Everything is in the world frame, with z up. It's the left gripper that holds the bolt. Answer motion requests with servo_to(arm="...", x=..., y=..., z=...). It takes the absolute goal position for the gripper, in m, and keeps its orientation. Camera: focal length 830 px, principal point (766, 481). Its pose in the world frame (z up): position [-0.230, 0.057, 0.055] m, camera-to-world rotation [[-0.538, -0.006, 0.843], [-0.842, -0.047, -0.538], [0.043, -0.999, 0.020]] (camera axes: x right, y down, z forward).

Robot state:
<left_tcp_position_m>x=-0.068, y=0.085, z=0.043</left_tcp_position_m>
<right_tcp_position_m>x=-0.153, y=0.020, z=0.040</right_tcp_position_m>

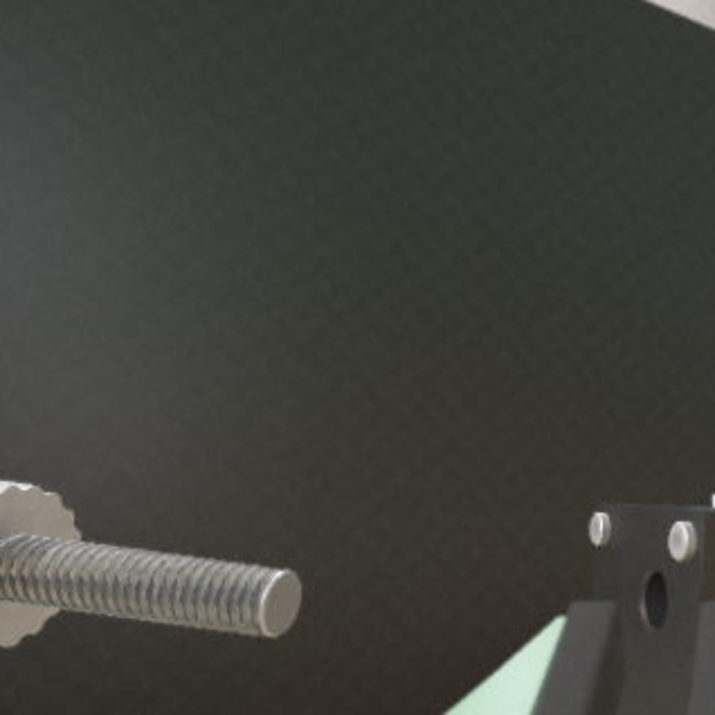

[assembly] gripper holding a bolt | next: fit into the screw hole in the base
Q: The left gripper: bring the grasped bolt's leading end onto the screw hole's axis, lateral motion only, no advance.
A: servo_to(arm="left", x=-0.064, y=0.085, z=0.041)
